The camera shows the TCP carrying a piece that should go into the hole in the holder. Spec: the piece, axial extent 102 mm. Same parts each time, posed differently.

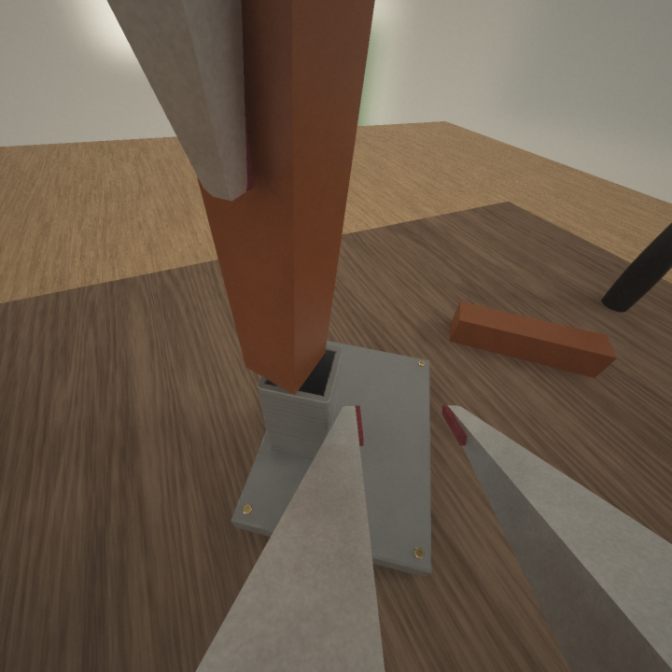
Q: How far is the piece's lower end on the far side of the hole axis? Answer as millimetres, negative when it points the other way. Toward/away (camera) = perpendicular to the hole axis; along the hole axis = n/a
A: 1.9
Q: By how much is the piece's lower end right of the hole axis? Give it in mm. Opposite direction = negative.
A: -6.0
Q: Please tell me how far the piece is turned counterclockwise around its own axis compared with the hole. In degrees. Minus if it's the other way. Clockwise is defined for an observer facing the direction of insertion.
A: -16.8
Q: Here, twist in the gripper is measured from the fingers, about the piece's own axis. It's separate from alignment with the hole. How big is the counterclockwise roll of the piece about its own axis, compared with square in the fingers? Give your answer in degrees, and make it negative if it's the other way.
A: -7.7
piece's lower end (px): (286, 359)
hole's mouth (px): (302, 366)
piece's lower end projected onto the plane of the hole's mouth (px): (287, 363)
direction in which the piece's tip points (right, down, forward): [-0.11, 0.59, 0.80]

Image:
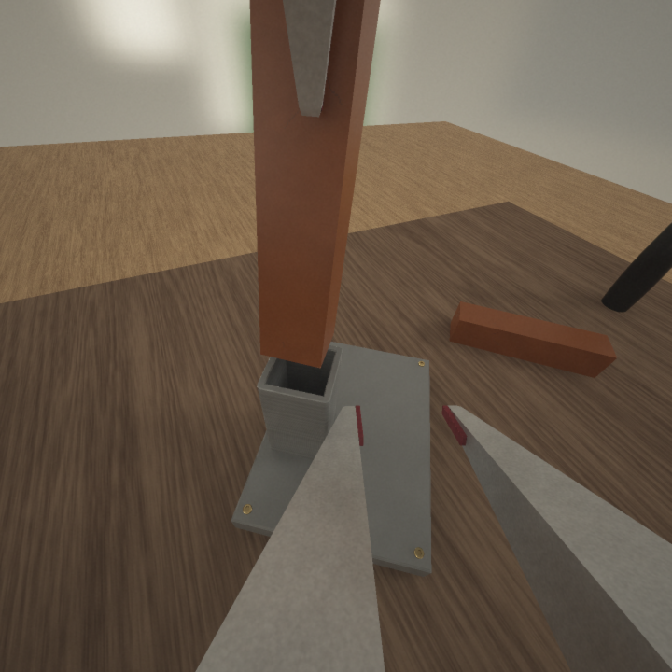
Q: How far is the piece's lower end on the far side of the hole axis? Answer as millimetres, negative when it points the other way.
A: 3.6
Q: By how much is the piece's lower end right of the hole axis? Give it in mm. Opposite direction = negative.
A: -0.8
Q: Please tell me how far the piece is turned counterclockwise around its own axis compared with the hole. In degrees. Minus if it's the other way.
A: -1.1
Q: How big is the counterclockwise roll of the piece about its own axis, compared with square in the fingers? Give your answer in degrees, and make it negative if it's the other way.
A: -11.1
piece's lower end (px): (299, 343)
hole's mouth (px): (302, 366)
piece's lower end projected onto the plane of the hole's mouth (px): (300, 359)
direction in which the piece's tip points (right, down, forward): [-0.12, 0.81, 0.58]

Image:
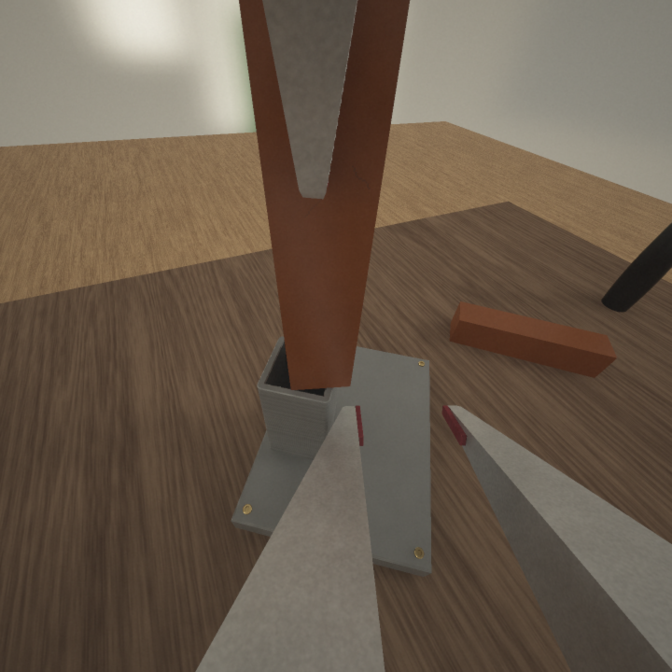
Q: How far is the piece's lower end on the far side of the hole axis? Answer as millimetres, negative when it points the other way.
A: 0.2
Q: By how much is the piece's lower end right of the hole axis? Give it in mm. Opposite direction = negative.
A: 6.6
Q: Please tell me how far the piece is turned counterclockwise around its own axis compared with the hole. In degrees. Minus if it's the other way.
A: 17.6
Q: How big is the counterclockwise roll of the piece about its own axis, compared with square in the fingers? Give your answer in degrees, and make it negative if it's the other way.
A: 8.9
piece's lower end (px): (319, 364)
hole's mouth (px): (302, 366)
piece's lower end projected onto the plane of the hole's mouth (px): (319, 365)
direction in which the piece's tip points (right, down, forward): [-0.04, 0.64, 0.76]
